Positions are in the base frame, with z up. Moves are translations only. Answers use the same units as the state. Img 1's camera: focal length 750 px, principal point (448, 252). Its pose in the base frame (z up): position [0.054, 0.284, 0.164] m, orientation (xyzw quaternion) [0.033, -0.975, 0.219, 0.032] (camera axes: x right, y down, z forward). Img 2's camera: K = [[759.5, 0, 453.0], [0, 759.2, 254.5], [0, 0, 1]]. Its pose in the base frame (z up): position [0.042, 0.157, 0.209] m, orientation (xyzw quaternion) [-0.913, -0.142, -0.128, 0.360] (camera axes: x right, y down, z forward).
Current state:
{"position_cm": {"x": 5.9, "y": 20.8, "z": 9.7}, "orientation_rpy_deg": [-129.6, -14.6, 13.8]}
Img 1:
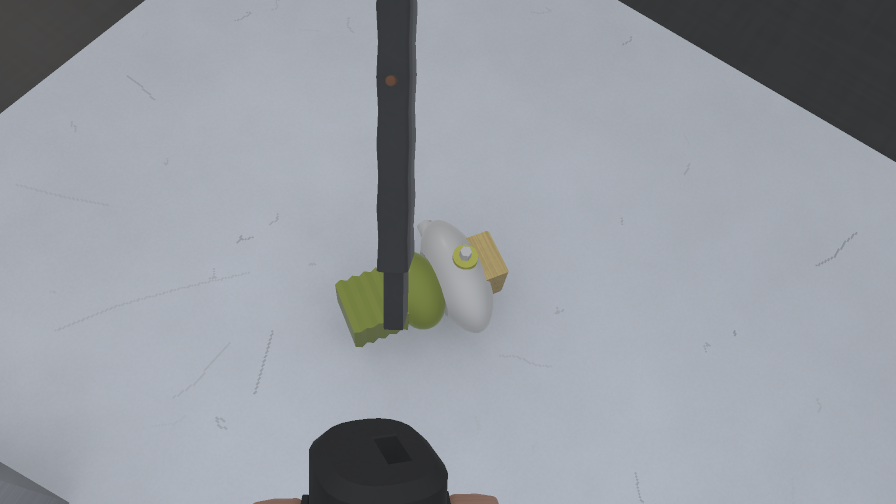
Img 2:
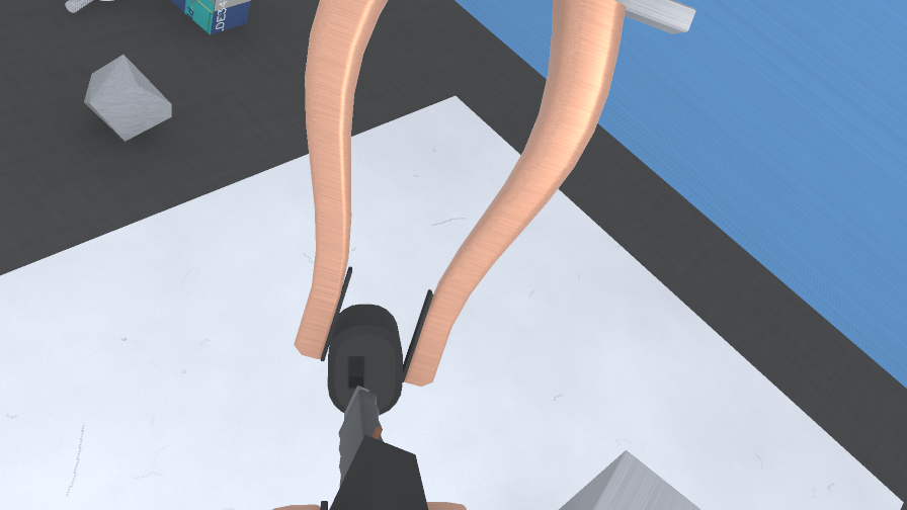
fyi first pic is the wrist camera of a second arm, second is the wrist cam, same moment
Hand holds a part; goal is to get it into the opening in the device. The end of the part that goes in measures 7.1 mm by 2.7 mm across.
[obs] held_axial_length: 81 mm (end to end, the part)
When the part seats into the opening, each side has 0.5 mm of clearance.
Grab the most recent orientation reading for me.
[-129.6, -14.6, 13.8]

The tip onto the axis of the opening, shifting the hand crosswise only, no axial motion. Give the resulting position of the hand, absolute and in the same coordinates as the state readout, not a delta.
{"x": 5.9, "y": 20.8, "z": 9.7}
